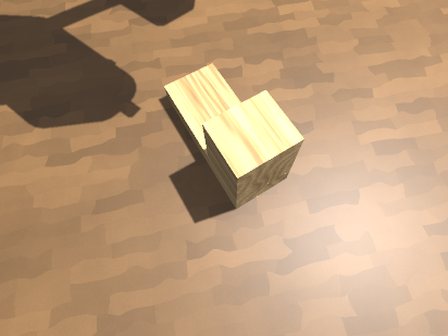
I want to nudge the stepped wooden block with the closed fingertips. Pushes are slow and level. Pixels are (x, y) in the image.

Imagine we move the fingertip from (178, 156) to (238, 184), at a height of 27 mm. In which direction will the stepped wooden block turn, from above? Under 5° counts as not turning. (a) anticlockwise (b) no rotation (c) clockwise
a

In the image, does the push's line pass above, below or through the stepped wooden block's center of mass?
Below it

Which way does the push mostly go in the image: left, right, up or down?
right
